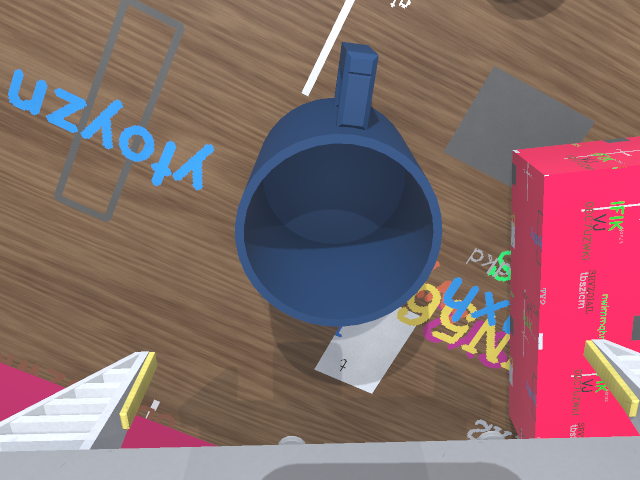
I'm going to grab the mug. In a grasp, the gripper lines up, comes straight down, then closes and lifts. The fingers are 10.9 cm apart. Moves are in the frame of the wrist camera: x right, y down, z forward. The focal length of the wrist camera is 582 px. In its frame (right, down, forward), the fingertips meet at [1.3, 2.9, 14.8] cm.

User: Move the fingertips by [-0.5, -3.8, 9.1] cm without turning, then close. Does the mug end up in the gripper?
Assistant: Yes.

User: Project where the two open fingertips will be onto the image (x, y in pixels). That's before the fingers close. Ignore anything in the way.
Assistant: [206, 221] and [470, 213]

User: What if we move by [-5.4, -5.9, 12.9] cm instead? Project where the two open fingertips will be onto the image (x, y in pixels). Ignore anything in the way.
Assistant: [119, 181] and [347, 174]

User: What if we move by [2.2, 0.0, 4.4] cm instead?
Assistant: [258, 331] and [589, 322]

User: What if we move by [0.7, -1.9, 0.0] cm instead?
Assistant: [183, 285] and [611, 274]

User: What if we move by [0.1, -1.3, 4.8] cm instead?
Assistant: [198, 291] and [522, 282]

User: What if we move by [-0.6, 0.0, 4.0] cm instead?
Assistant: [172, 333] and [508, 324]

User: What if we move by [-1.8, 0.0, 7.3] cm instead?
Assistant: [164, 319] and [450, 311]
